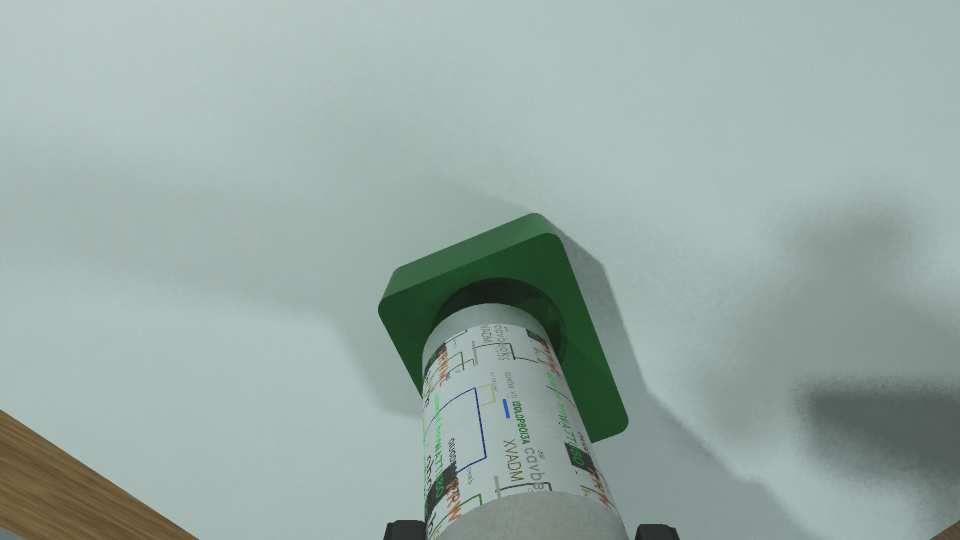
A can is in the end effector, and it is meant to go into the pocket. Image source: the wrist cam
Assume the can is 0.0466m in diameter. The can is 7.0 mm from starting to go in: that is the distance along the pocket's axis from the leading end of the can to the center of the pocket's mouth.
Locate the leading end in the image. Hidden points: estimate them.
(486, 355)
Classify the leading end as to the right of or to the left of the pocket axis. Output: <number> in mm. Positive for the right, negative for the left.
-4.9
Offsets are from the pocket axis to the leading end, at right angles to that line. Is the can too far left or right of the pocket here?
left
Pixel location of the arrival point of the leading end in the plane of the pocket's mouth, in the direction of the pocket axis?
(485, 347)
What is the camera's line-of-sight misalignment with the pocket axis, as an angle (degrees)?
26
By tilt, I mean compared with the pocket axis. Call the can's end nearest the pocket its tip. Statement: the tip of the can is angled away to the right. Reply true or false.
false
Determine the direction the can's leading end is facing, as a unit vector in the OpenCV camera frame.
[-0.11, -0.45, 0.88]
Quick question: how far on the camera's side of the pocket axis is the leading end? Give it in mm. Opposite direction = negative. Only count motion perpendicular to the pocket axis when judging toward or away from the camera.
-1.2
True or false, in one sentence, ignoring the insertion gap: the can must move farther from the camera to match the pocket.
False, it must not move farther from the camera.
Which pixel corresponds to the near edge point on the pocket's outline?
(492, 283)
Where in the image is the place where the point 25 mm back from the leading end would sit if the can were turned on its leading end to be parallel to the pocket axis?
(489, 392)
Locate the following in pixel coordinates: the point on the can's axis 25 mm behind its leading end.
(496, 402)
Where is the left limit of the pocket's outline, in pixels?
(435, 349)
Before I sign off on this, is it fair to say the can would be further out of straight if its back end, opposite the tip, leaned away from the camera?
Yes
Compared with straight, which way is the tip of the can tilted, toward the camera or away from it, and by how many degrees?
Toward the camera, 10°
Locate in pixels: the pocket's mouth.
(498, 342)
